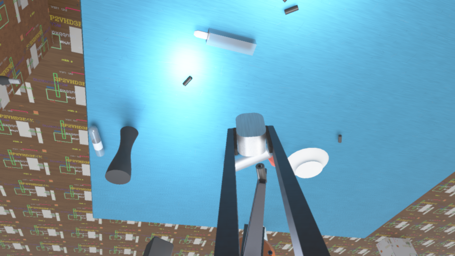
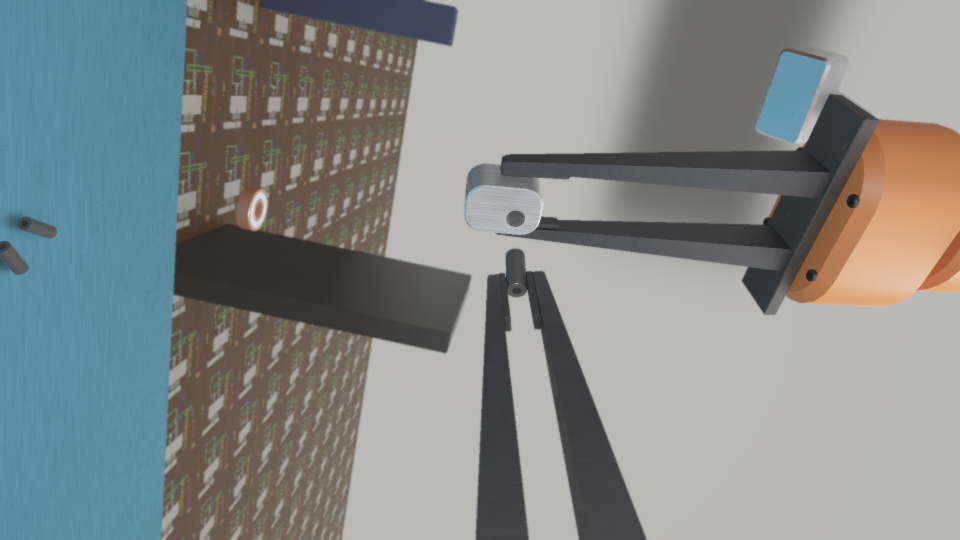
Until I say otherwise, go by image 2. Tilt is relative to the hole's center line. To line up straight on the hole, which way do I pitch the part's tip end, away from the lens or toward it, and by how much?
Away from the lens, 7°
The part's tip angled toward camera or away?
toward
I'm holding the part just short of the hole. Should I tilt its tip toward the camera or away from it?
Away from the camera.
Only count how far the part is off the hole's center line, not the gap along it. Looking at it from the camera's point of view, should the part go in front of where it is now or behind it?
front
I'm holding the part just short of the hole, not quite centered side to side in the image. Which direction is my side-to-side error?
Leftward.
